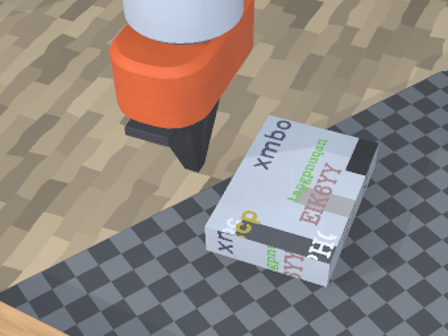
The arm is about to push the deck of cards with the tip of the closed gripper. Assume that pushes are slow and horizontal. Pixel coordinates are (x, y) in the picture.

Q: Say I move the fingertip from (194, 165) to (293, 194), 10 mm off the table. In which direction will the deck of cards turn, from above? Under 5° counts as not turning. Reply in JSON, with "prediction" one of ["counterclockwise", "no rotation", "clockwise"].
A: {"prediction": "no rotation"}
